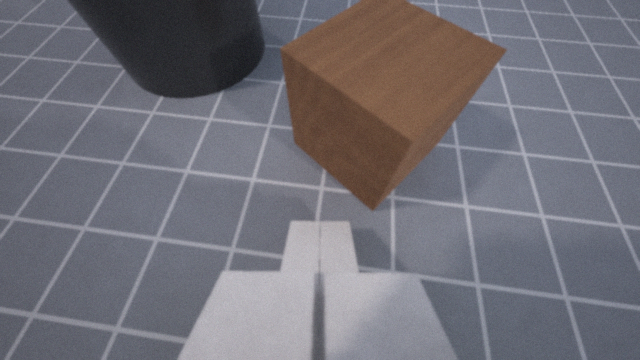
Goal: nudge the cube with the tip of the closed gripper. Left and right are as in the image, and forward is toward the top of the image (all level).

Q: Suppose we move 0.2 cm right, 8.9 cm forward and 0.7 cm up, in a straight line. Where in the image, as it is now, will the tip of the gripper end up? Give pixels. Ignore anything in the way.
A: (324, 51)

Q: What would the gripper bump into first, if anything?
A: The cube

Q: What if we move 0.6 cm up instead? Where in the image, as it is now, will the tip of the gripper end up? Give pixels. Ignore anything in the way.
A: (319, 233)
